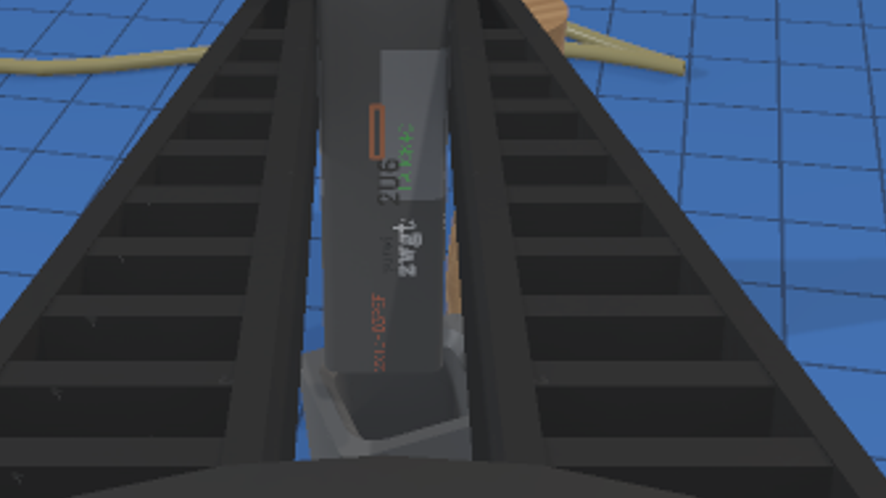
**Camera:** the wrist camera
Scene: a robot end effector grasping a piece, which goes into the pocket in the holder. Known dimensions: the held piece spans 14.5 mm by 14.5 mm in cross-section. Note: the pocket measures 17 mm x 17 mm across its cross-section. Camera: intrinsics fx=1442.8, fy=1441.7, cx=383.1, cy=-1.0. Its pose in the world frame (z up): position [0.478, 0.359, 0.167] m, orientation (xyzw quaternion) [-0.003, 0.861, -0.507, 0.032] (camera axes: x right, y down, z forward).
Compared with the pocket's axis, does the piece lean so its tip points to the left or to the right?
left

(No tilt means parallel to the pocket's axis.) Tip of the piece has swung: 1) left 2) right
1

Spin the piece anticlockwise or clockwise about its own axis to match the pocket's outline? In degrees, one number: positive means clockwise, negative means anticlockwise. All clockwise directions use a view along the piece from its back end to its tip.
-18

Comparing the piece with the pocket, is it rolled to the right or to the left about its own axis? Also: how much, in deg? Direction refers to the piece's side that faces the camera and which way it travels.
18° left

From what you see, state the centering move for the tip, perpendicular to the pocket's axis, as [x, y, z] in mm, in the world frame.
[-2.2, -2.0, -0.2]

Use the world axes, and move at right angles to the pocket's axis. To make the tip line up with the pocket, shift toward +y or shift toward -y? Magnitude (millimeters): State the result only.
2 mm -y

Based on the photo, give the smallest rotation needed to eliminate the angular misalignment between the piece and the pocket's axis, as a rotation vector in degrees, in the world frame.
[6, 6, 1]

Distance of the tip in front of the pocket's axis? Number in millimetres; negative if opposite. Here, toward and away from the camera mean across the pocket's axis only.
2

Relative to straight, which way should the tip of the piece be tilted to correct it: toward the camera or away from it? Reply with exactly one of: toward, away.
toward

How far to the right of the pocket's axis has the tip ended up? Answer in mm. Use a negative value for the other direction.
-2

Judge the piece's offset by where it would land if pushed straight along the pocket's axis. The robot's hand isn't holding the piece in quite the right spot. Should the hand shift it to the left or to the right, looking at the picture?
It should shift it to the right.
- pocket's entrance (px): [407, 380]
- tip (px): [383, 336]
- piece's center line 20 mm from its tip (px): [383, 204]
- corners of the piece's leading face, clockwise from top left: [328, 300], [438, 300], [442, 374], [324, 374]
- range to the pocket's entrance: 19.4 cm
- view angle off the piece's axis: 51°
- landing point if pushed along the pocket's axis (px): [390, 391]
